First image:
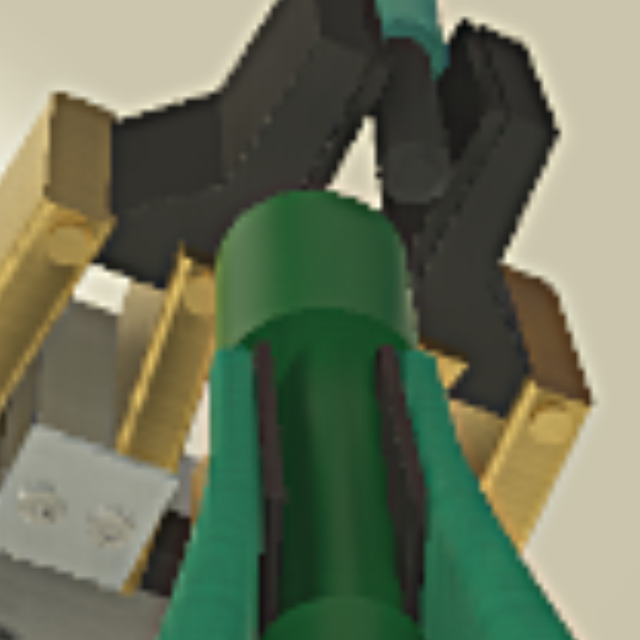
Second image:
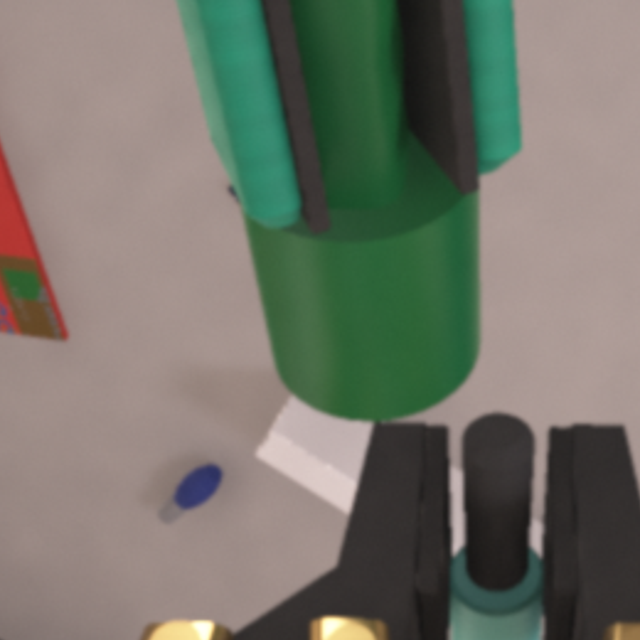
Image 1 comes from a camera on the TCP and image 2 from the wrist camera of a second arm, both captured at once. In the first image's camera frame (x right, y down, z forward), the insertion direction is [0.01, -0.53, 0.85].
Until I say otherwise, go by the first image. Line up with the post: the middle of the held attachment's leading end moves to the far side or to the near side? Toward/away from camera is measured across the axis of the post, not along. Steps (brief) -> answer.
The first image: leading end at x=311, y=269, post at x=416, y=180
The second image: leading end at x=377, y=343, post at x=498, y=432
Let g be the gap along the axis, d the offset away from the first image's camera, and s the offset to the right in the first image
s ≈ -10.7 mm
In the first image it looks 6.4 mm out along the axis: 0.51 g + 0.86 d + 0.04 s = 6.4
In the second image it looks 7.2 mm out along the axis: 0.62 g - 0.66 d + 0.42 s = 7.2
Solving: g = 16.7 mm, d = -2.0 mm
Answer: Far side

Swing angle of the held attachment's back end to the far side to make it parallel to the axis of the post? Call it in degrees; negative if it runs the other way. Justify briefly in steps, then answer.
If it were straight, the held attachment would be seen about 33° from end-on
It's seen about 33° from end-on
Its back end leans 33 - 33 = 0°
Answer: 0

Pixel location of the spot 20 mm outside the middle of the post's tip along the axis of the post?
x=435, y=294

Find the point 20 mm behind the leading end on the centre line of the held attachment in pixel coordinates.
x=321, y=401

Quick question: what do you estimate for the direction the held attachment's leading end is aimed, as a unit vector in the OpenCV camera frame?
[0.01, -0.53, 0.85]

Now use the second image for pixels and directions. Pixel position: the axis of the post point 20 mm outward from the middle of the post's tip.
x=500, y=280

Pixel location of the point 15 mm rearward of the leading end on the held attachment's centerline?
x=361, y=202

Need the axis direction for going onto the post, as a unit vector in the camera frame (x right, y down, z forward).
[0.01, 0.63, 0.77]

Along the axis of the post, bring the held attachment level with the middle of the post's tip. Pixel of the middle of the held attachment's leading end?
x=390, y=464

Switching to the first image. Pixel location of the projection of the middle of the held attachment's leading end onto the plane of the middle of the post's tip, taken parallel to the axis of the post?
x=303, y=176

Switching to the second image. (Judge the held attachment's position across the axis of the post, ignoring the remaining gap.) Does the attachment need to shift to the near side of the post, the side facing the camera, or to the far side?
far

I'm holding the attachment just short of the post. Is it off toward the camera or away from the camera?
It's off toward the camera.
